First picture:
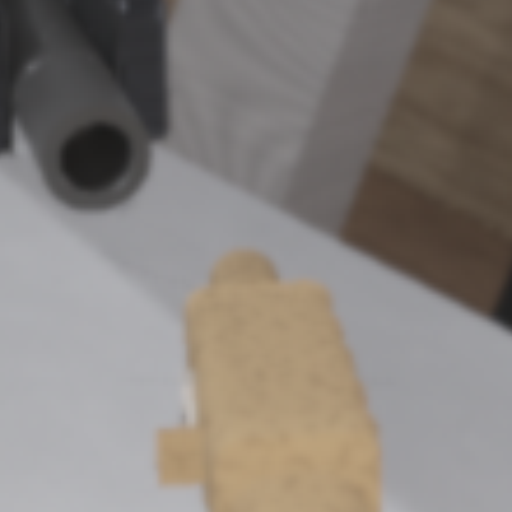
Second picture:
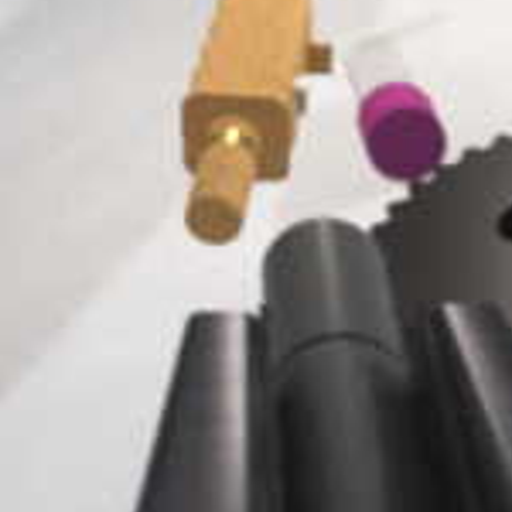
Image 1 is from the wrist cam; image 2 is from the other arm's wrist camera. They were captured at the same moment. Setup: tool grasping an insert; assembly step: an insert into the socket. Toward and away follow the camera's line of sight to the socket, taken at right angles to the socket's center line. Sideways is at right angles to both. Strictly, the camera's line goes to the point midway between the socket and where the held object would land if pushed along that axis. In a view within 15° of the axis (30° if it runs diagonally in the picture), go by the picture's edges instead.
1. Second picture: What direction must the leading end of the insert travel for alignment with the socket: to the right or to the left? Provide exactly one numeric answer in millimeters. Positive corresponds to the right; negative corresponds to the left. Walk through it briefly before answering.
Tip at [213, 221], socket at [322, 272]
Gap along the axis ≈ 18.1 mm
Pushed straight in, it lands at [214, 331]
Its miss has a component of 112.4 px to the left
Scale that way ≈ 11.3 px/mm
Offset = 112.4 / 11.3 = 9.9 mm
Answer: 9.9

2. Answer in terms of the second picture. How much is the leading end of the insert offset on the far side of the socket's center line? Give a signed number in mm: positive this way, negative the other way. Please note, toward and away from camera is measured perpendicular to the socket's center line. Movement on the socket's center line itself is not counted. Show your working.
The second picture: tip at [213, 221], socket at [322, 272]
The first picture: tip at [243, 280], socket at [96, 159]
Let g be the gap along the axis, d the offset away from the second picture's camera, and s the offset to the right in the second picture
s ≈ -9.9 mm
In the second picture it looks 6.3 mm out along the axis: 0.56 g - 0.83 d - 0.06 s = 6.3
In the first picture it looks 15.7 mm out along the axis: 0.4 g + 0.82 d - 0.41 s = 15.7
Solving: g = 18.1 mm, d = 5.4 mm
Answer: 5.4

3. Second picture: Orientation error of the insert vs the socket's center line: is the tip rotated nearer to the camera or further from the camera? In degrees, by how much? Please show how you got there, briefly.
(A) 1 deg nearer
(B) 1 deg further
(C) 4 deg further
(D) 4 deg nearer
Tip at [213, 221]
30 mm back along its center line: [253, 72]
If it were straight, that would be at [211, 88]
The difference has a component of 14.9 px nearer to the camera
At about 7.48 px/mm, that's 14.9 / 7.48 = 2.0 mm
Its back end leans asin(2.0 / 30) = 4° that way, so its tip points further from the camera
Answer: C

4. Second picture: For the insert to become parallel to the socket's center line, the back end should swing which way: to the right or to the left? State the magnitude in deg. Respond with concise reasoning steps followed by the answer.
Tip at [213, 221]
30 mm back along its center line: [253, 72]
If it were straight, that would be at [211, 88]
The difference has a component of 43.3 px to the right
At about 8.23 px/mm, that's 43.3 / 8.23 = 5.3 mm
Its back end leans asin(5.3 / 30) = 10° that way, so its tip points to the left
Answer: 10 deg left
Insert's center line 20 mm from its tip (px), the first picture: [265, 370]
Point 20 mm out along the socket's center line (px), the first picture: [140, 241]
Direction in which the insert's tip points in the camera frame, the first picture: [-0.08, -0.22, 0.97]
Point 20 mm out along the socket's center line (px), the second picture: [306, 158]
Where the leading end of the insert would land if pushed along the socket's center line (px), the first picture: [195, 203]
